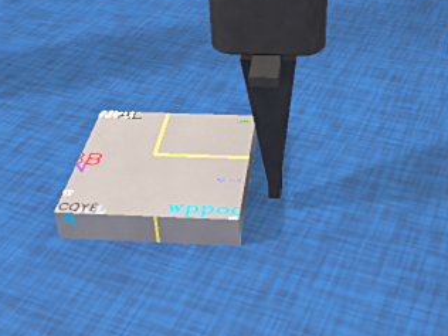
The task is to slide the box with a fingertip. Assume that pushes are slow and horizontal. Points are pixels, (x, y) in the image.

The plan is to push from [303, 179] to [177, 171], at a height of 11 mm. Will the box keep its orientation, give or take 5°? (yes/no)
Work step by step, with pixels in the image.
In the image, it goes mostly left.
The center of mass is at [164, 172].
The push's line passes through the center of mass.
Pushing left, through the center of mass, slides it with almost no turn.
Answer: yes
